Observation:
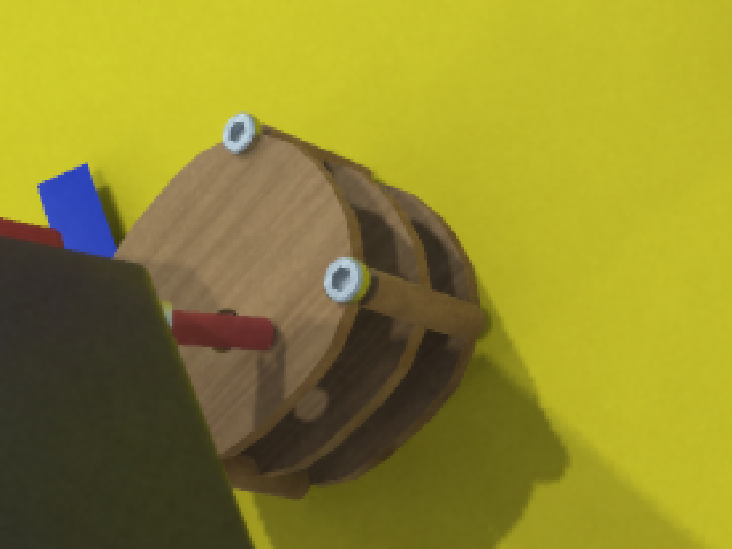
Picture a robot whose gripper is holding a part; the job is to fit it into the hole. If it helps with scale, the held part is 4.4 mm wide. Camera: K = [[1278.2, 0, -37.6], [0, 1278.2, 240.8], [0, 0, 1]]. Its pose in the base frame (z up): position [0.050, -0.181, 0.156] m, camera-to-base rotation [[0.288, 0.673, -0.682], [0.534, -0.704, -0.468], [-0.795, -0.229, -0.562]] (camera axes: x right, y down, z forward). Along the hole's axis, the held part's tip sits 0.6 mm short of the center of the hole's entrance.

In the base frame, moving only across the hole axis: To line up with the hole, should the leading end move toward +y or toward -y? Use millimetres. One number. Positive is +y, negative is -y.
-5.7
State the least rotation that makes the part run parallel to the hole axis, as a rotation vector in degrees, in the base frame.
[-17, 6, 0]
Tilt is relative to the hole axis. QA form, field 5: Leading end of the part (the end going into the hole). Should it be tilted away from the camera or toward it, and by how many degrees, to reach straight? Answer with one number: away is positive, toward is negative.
15°
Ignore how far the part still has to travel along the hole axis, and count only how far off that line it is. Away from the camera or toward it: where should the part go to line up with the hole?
Away from it
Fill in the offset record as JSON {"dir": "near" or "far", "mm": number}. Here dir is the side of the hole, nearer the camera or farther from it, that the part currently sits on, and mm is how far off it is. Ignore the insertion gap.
{"dir": "near", "mm": 8.3}
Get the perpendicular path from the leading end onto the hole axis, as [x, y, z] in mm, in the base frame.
[-6.2, -5.7, 0.0]
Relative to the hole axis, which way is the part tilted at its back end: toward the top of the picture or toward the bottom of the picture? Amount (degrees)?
10° down
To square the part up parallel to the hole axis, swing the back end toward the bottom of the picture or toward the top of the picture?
Up
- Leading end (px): (268, 334)
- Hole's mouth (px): (224, 330)
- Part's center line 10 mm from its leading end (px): (200, 329)
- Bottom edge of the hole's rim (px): (218, 352)
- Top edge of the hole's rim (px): (230, 309)
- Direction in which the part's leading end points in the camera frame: [0.94, 0.09, 0.32]
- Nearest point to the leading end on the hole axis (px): (221, 329)
